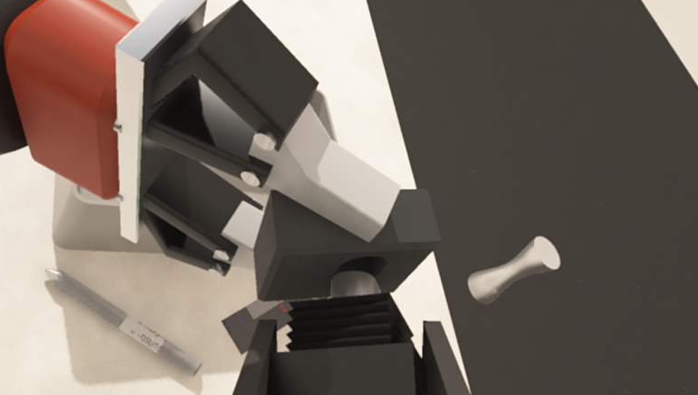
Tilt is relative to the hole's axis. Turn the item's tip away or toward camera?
toward
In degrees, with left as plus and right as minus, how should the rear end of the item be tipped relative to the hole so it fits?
-9.1°
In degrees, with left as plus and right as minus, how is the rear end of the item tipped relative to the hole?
+9.1°
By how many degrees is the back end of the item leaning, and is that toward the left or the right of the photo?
9.1°, toward the left.
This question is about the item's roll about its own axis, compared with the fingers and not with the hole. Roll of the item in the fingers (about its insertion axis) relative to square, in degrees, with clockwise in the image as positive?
-15.8°
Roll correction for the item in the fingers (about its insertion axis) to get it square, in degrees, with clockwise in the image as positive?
15.8°
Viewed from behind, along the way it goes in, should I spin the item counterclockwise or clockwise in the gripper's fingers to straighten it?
clockwise
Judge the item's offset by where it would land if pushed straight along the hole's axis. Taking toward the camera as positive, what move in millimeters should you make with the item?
3.8 mm
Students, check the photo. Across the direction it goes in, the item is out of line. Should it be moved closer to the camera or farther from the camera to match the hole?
Closer
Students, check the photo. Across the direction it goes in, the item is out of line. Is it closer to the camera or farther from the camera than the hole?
Farther
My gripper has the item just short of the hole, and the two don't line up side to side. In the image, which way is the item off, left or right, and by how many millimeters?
Left, 1.4 mm
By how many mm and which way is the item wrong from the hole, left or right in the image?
1.4 mm left
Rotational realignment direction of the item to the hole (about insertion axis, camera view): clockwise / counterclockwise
clockwise
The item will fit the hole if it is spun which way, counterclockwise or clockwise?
clockwise
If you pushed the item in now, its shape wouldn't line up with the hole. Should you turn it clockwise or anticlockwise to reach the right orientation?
Turn it clockwise.
